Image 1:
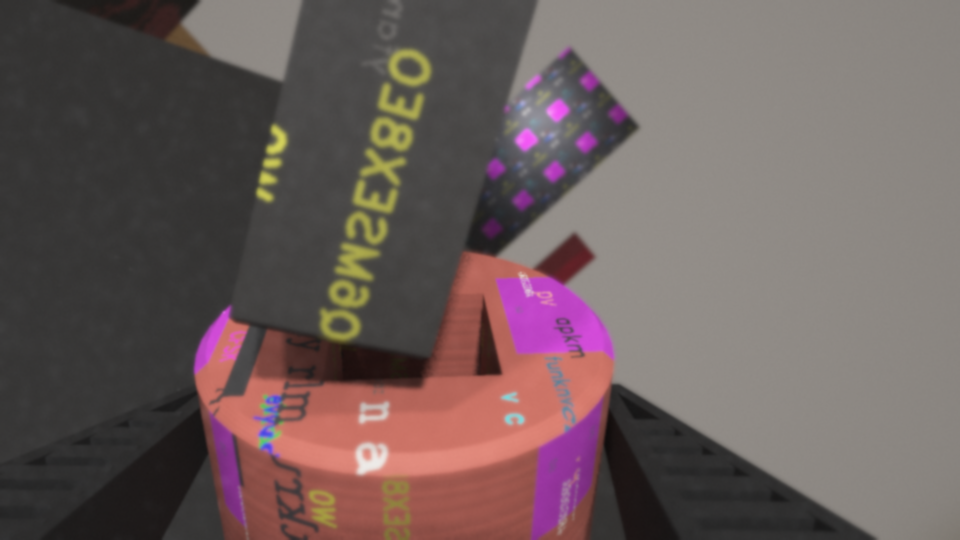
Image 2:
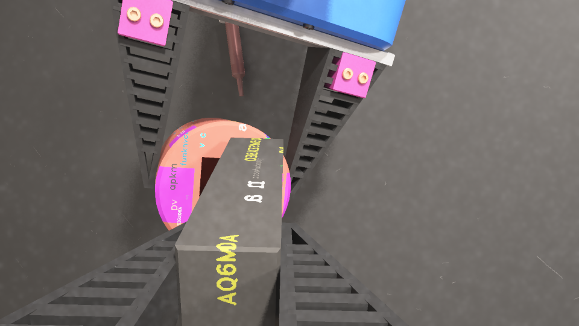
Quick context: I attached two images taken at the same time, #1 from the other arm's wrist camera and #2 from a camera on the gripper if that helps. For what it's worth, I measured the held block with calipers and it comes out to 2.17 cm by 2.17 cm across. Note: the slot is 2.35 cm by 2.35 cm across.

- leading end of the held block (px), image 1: (330, 311)
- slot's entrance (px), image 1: (412, 332)
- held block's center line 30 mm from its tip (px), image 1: (395, 66)
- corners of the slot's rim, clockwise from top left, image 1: (337, 296), (483, 293), (502, 375), (321, 381)
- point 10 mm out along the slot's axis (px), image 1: (411, 270)
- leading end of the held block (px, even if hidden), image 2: (257, 162)
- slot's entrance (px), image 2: (227, 185)
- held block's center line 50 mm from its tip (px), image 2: (245, 213)
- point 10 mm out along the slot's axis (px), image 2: (231, 189)
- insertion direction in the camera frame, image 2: [-0.32, -0.14, 0.94]
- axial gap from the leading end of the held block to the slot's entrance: 10 mm
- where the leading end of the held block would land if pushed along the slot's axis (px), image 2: (251, 159)
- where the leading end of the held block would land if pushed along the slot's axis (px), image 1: (335, 381)

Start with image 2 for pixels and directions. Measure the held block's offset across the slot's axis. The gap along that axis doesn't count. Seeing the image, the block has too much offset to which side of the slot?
The right

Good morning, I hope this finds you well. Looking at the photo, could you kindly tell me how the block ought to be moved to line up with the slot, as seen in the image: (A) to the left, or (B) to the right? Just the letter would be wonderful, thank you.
A

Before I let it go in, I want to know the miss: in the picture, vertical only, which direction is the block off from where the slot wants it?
Up

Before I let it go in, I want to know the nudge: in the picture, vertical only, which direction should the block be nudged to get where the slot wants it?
Down

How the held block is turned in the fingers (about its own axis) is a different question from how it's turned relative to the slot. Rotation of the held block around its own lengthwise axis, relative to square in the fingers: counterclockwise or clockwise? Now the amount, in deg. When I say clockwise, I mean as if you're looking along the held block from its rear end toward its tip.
0 degrees

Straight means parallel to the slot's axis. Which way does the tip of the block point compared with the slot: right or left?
Right

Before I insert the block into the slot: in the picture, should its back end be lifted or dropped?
Lifted

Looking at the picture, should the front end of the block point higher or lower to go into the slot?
lower

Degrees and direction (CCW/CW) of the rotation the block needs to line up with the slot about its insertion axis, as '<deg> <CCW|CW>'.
6 CW

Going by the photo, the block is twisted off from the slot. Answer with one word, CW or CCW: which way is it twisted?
CCW

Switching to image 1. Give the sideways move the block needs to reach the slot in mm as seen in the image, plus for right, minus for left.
+11 mm

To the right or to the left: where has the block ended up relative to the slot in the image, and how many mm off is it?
To the left, 11 mm

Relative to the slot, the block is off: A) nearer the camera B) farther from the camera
A

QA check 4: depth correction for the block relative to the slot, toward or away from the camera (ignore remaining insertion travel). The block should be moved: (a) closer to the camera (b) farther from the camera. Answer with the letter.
b
